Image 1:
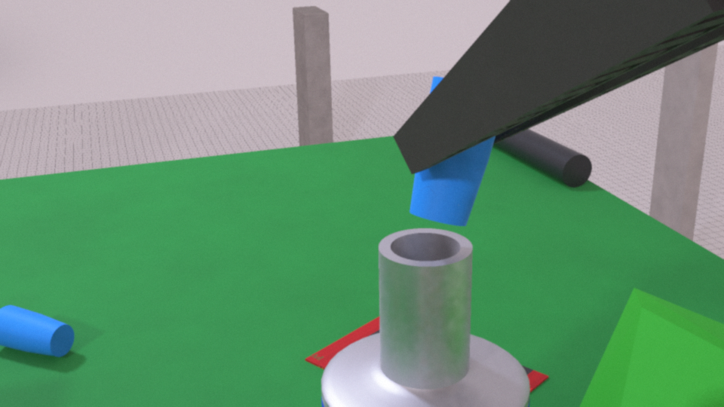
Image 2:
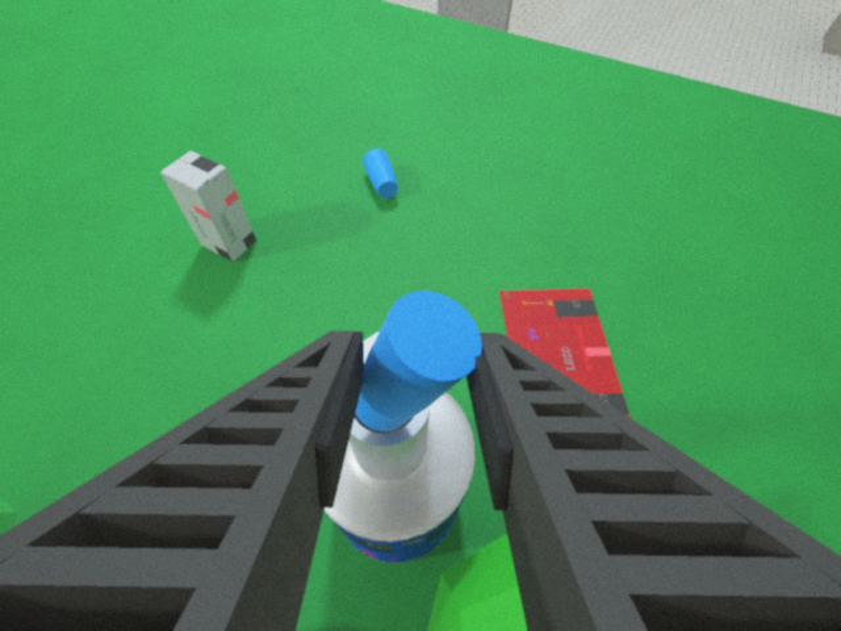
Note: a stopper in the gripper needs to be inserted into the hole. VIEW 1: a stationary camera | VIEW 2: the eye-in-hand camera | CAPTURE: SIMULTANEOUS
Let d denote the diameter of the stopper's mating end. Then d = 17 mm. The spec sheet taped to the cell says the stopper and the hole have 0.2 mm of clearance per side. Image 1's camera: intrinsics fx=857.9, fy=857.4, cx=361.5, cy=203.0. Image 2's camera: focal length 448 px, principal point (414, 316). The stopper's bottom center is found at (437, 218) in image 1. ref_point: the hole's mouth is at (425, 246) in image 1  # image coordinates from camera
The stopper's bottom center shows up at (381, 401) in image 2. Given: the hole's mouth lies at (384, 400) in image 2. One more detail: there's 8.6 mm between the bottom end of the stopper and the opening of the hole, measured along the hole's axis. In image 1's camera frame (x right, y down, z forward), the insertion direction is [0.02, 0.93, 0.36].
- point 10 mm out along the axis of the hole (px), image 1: (425, 209)
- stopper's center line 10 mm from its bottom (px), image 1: (447, 178)
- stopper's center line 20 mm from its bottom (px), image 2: (410, 365)
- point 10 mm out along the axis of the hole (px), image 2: (382, 383)
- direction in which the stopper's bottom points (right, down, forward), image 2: [-0.35, 0.51, 0.78]
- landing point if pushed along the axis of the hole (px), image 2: (383, 415)
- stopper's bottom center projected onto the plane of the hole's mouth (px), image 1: (437, 251)
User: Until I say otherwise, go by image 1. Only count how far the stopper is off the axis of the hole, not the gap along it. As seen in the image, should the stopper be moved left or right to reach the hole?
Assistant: Left
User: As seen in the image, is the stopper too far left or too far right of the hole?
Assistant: Too far right
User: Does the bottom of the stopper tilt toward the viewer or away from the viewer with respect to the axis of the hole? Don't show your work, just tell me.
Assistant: toward
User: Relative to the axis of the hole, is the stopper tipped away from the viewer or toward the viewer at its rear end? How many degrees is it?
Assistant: away, 16 deg
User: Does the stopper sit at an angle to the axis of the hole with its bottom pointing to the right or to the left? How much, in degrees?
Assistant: left, 13 deg
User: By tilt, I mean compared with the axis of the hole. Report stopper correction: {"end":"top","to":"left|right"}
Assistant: {"end":"top","to":"left"}
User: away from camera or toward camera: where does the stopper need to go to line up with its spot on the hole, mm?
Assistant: away from camera, 3 mm
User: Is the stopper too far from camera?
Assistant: No
